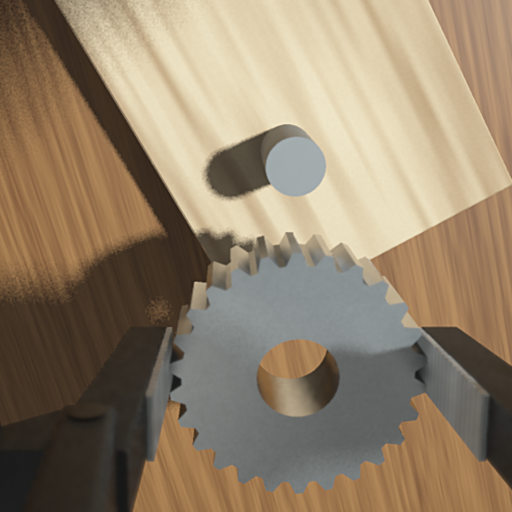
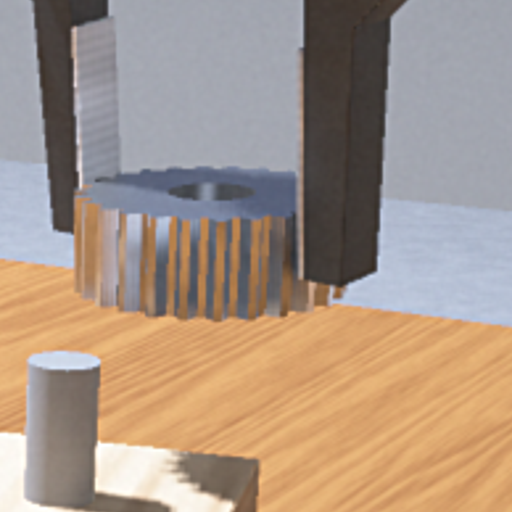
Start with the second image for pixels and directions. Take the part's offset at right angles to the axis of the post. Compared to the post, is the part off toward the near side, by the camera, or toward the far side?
Toward the far side, 25.0 mm.
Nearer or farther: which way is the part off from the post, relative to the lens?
Farther
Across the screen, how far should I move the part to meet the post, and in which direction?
22.6 mm to the left
